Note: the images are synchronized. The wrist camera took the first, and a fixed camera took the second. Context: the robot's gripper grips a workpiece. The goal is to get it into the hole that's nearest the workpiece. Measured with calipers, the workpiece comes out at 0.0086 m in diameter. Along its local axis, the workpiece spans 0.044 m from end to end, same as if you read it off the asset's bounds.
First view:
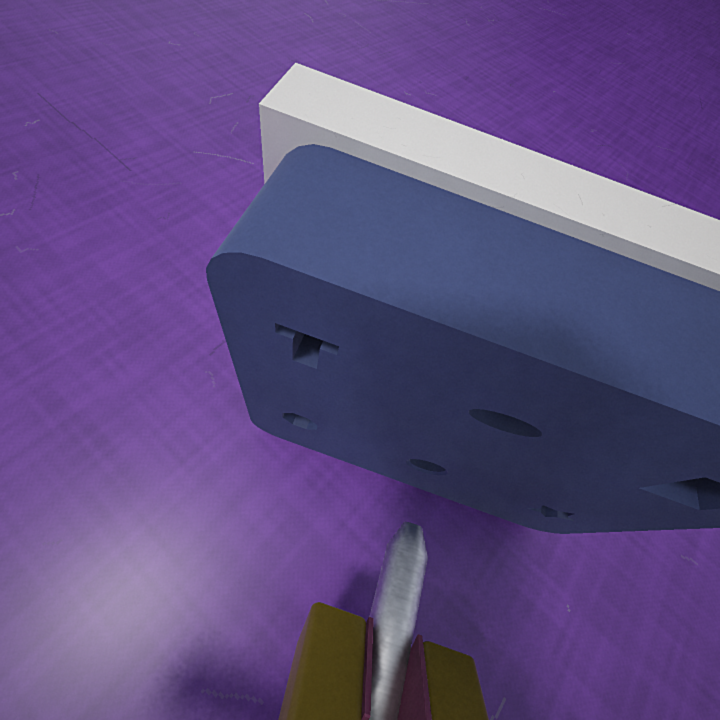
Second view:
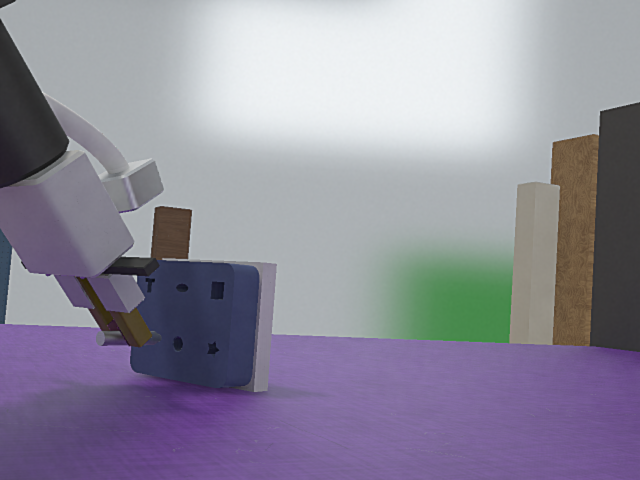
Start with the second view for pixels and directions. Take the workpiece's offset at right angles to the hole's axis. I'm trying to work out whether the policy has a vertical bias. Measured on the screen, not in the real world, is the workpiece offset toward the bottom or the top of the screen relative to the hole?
Top
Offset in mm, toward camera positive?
-1 mm
